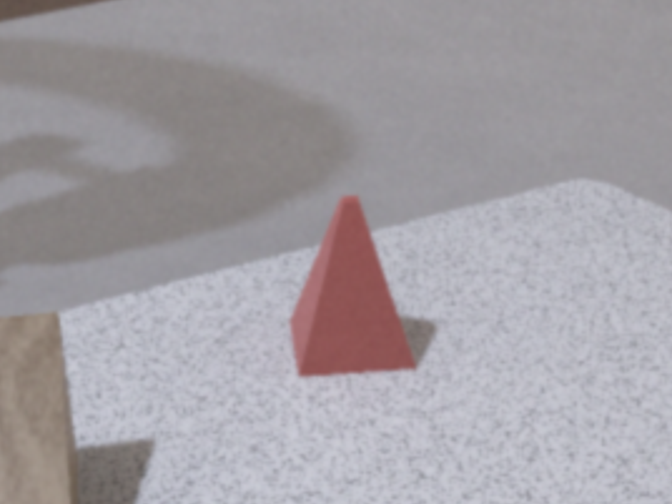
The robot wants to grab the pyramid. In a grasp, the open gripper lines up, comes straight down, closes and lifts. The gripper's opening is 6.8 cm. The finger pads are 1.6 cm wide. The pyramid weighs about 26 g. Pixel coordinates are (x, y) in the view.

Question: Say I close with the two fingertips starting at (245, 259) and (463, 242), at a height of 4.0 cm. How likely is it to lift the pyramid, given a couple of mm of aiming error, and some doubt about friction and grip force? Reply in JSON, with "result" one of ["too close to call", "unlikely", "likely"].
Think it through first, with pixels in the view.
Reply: Way in: clear.
The fingers overlap it by 0.7 cm from their tips.
Width at the pads: 1.2 cm
Once gripped, the pads press on it about 20° from head-on.
Weight: about 26 g
Center of mass: (350, 304), 0.5 cm horizontally from the middle of where it's gripped
The pads can hold that.
Answer: {"result": "likely"}
